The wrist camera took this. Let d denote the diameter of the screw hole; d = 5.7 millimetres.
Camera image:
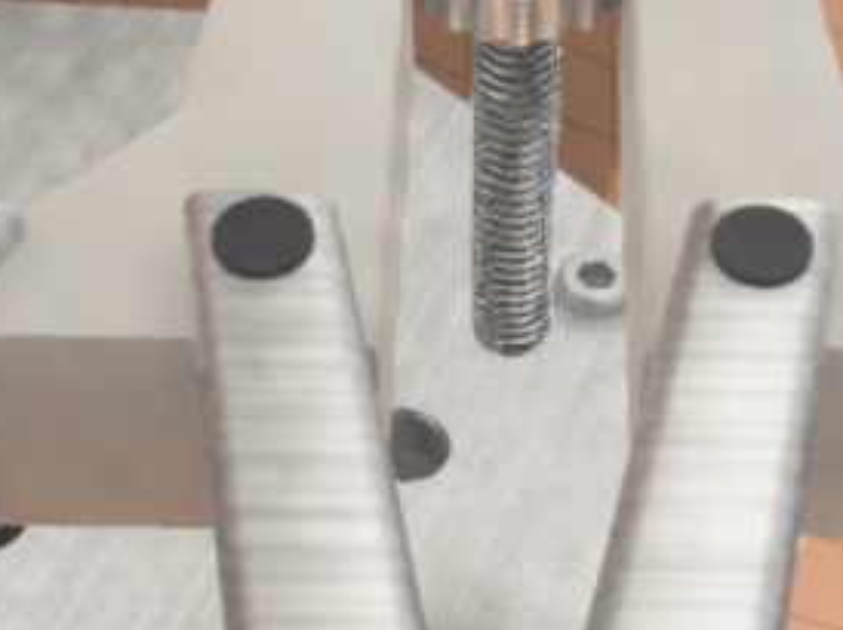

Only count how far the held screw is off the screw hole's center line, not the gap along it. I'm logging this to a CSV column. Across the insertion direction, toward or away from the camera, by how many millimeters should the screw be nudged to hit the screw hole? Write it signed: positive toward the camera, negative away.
-3.6
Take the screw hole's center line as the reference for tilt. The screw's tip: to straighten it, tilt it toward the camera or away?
Toward, by 3°.
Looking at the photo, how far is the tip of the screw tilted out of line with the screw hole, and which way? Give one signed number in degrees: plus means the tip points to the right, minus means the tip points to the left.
5°
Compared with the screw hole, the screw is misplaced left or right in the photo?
Right
